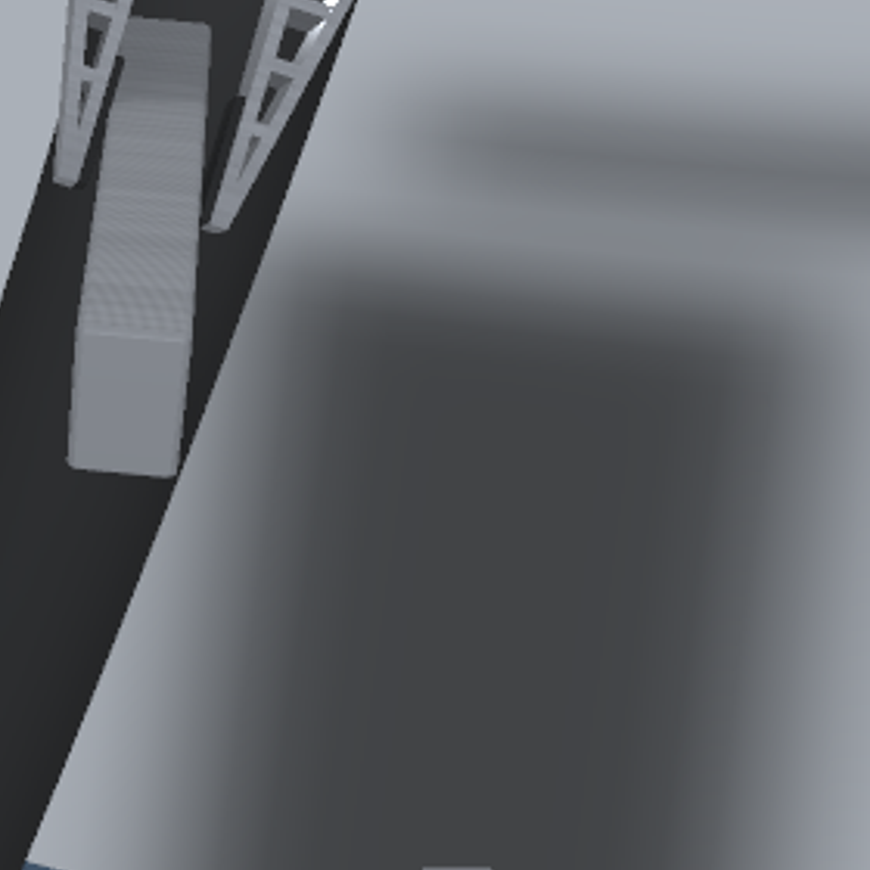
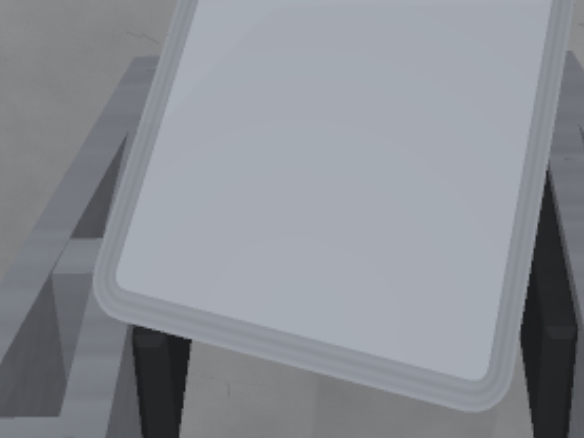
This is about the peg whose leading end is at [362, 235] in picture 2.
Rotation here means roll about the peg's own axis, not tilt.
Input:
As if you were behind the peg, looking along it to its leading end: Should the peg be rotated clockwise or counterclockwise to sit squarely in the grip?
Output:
Counterclockwise
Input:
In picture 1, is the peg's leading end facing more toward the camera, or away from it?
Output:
Toward
